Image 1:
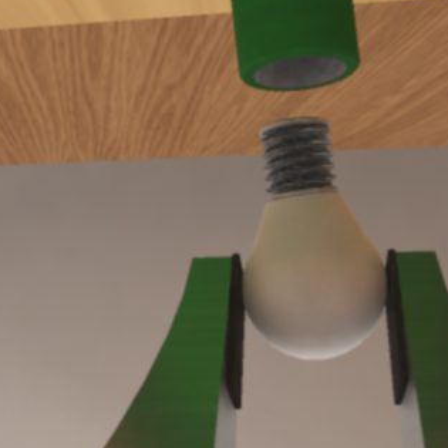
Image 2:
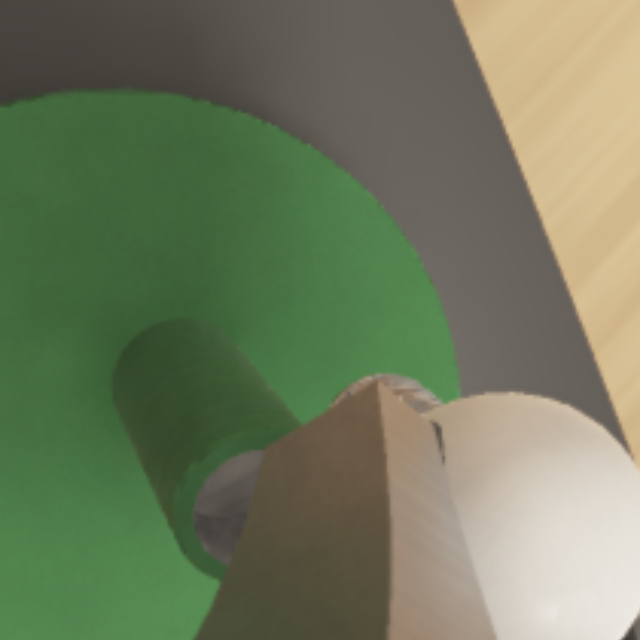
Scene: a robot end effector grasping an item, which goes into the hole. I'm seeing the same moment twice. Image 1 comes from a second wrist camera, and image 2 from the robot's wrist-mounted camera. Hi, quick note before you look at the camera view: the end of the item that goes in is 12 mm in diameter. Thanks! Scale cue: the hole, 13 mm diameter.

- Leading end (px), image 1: (294,125)
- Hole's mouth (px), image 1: (300,73)
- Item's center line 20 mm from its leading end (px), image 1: (309,248)
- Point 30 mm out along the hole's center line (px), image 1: (324,285)
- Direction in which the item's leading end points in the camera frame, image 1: [-0.13, -0.99, 0.02]
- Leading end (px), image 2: (376,430)
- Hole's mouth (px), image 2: (259,510)
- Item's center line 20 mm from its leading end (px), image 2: (467,513)
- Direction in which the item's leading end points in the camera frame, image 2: [-0.32, -0.04, 0.95]
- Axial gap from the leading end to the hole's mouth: 3.9 mm
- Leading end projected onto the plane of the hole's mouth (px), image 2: (362,415)
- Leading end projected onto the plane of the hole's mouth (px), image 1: (291,101)

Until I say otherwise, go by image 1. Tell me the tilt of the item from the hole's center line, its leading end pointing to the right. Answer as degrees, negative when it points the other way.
-1

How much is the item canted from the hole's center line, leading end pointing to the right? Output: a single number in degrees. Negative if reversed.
-1

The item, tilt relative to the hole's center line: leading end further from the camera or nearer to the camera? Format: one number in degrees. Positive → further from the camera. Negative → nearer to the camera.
-1

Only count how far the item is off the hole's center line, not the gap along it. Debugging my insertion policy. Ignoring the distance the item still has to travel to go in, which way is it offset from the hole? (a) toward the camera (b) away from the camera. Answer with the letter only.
b

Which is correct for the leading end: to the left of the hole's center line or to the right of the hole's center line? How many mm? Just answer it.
1.7 mm left

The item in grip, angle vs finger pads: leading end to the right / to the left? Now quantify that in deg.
6° left
